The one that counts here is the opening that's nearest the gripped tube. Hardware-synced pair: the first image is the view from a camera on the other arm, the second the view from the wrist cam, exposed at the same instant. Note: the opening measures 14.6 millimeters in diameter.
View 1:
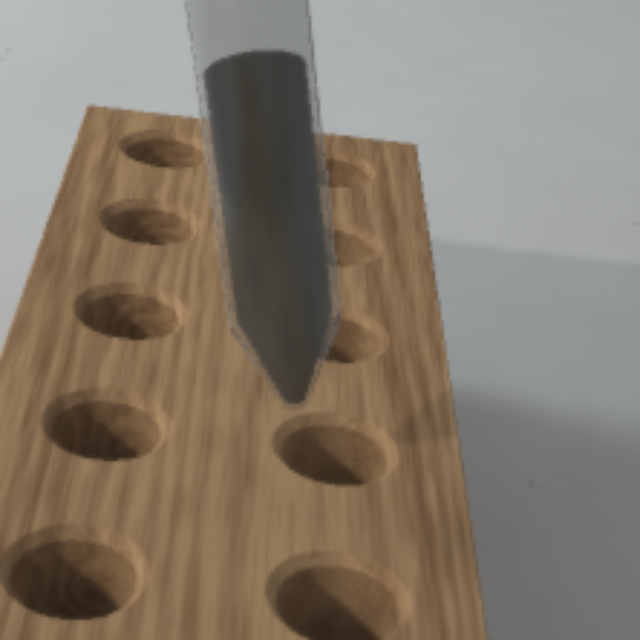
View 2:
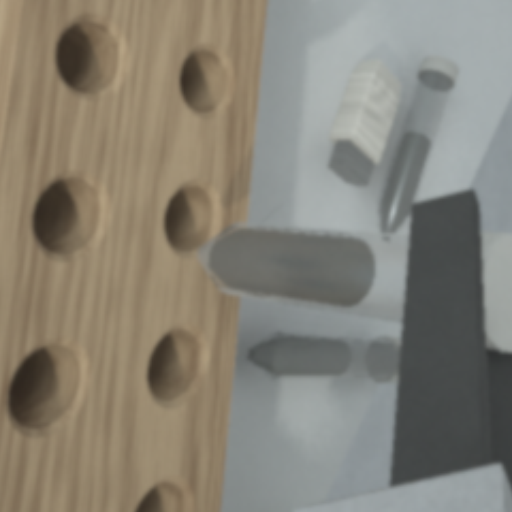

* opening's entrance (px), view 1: (335, 447)
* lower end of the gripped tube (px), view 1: (295, 402)
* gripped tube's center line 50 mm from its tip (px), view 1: (250, 30)
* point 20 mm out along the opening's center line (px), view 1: (356, 318)
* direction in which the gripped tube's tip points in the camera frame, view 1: [0.09, 0.89, 0.44]
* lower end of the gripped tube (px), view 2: (204, 254)
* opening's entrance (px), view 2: (194, 218)
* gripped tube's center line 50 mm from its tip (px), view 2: (368, 274)
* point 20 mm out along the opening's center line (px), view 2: (264, 222)
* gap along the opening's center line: 11 mm
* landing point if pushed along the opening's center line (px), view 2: (166, 251)
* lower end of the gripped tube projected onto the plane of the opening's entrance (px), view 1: (285, 472)
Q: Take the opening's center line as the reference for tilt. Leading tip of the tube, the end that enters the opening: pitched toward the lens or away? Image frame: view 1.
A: Away
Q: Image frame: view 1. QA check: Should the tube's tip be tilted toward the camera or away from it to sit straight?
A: The tip should be tilted 1.7° toward the camera.
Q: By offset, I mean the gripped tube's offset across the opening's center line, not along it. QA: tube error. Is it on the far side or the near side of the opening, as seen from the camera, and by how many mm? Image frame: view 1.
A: Near side, 7 mm
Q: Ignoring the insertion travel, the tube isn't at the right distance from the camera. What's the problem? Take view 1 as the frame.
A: It's too close to the camera.
